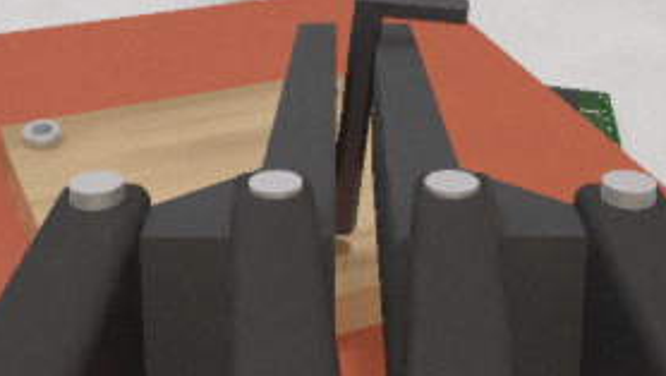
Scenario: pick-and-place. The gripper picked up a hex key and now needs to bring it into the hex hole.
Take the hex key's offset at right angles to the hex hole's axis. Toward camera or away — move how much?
2 mm away from the camera.
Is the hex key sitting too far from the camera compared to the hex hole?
No
